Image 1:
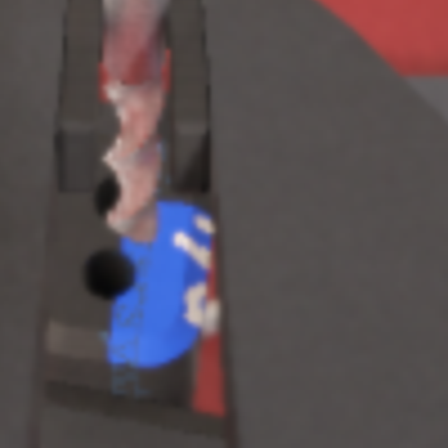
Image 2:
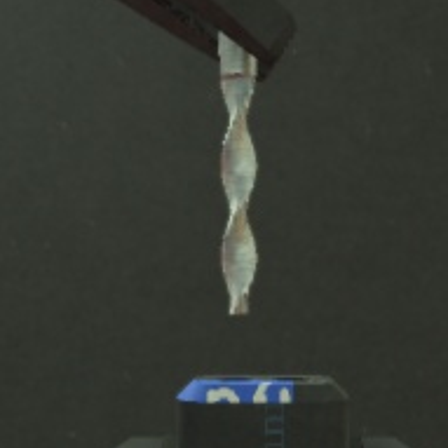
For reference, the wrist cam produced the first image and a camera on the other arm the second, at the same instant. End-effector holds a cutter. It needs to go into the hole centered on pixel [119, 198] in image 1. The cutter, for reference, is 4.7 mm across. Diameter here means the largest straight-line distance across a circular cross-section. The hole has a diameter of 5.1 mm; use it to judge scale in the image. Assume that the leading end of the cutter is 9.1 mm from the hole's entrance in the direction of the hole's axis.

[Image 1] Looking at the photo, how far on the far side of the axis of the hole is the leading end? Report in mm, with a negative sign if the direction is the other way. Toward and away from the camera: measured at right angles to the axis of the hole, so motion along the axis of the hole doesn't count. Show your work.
Image 1: leading end at (132, 228), hole at (119, 198)
Image 2: leading end at (239, 313), hole at (291, 379)
Let g be the gap along the axis, d the offset away from image 1's camera, and s the offset to the right in image 1
s ≈ 1.2 mm
In image 1 it looks -2.6 mm out along the axis: 0.43 g + 0.9 d - 0.01 s = -2.6
In image 2 it looks 8.9 mm out along the axis: 1.0 g + 0.01 d - 0.09 s = 8.9
Solving: g = 9.1 mm, d = -7.2 mm
=> -7.2
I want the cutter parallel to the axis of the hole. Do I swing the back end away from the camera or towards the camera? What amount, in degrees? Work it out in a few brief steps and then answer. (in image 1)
Leading end at (132, 228)
30 mm back along its center line: (134, 61)
If it were straight, that would be at (134, 61)
The difference has a component of 0.0 px towards the camera
At about 11.41 px/mm, that's 0.0 / 11.41 = 0.0 mm
Its back end leans asin(0.0 / 30) = 0° that way
=> 0°
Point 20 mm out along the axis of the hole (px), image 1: (119, 97)
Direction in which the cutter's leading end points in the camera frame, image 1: [-0.01, 0.52, 0.85]
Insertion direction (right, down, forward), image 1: [-0.01, 0.52, 0.85]
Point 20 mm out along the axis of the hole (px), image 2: (291, 231)
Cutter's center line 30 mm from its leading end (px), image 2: (238, 81)
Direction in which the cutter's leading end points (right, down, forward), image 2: [0.00, 0.99, 0.15]
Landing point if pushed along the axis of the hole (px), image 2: (239, 380)
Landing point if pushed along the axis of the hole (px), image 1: (132, 269)
